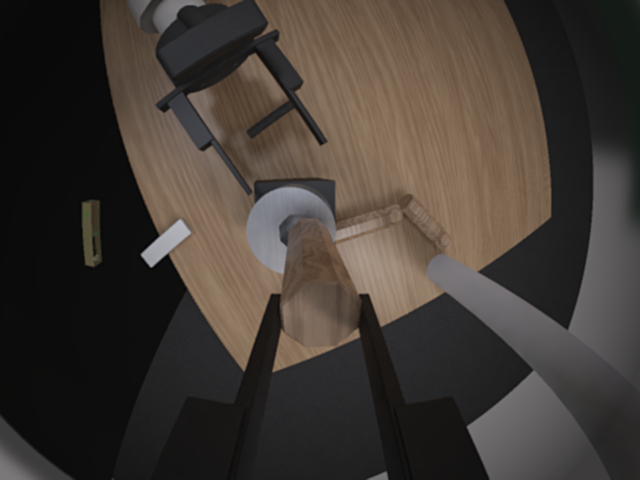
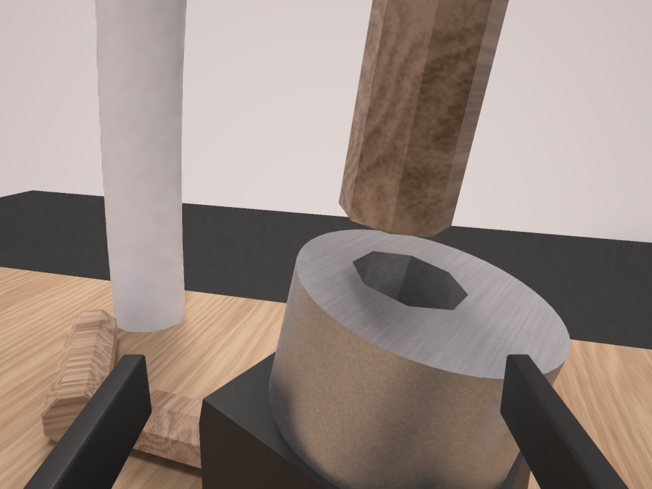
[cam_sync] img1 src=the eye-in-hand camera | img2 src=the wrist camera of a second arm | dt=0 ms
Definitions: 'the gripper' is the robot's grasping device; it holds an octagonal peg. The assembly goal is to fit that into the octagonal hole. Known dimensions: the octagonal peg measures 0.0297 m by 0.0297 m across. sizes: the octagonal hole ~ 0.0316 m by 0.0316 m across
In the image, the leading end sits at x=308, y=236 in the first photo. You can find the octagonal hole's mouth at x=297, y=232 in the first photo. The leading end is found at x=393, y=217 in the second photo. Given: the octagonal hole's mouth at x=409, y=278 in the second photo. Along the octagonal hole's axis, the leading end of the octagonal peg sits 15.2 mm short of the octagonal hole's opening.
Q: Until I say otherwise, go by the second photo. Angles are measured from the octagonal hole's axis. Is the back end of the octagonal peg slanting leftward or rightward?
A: It slants leftward.
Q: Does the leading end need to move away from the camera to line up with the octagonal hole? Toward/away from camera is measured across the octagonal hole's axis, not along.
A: no
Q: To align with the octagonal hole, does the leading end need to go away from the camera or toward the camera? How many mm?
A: toward, 3 mm
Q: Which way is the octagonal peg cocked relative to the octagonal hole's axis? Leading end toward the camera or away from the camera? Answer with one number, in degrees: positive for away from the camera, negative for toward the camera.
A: -1
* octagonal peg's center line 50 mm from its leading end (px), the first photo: x=312, y=259
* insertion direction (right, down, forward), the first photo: [0.00, -0.28, 0.96]
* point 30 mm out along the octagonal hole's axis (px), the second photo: x=442, y=179
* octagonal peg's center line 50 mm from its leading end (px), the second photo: x=433, y=27
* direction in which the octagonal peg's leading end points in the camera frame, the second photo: [-0.15, 0.92, 0.36]
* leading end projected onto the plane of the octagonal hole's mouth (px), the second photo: x=379, y=264
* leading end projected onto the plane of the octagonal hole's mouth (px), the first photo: x=309, y=231
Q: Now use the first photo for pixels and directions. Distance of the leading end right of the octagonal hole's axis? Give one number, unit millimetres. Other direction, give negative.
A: +9
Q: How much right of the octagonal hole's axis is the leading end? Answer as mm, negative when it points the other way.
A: +9
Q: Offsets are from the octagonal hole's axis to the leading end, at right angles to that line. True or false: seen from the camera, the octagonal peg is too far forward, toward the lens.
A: True
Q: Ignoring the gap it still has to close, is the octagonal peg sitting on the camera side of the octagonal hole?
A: Yes
